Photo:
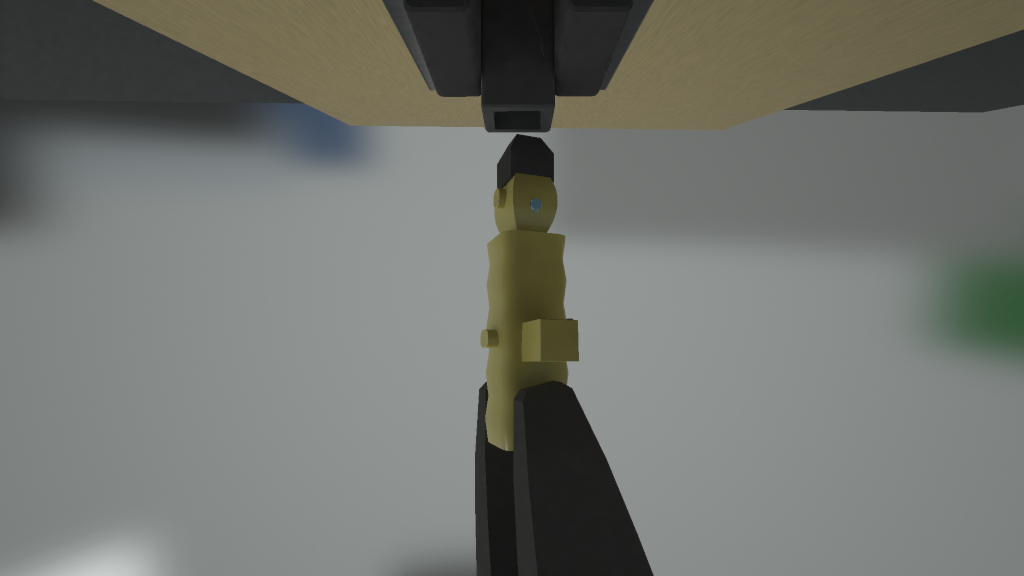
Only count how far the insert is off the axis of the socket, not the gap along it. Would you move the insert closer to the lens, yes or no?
Yes
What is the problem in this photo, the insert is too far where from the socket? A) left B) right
B
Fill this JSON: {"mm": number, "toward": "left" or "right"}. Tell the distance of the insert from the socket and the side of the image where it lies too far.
{"mm": 1.3, "toward": "right"}
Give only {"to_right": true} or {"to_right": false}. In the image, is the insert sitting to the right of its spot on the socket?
{"to_right": true}
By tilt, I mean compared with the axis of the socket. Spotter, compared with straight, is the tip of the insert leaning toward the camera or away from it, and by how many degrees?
Away from the camera, 7°
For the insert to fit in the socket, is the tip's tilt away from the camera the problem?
Yes
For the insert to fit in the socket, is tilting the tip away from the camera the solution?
No
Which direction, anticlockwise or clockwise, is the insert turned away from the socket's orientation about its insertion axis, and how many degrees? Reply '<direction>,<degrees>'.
clockwise,20
